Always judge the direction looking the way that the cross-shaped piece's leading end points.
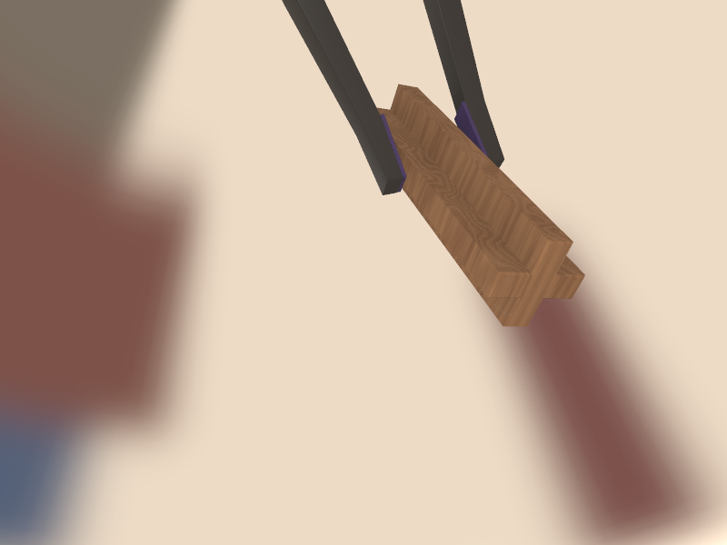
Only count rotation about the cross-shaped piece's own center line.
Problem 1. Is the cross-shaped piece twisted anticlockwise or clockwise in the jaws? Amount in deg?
Anticlockwise, 17°
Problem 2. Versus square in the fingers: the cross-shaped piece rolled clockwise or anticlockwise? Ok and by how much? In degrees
Anticlockwise, 17°
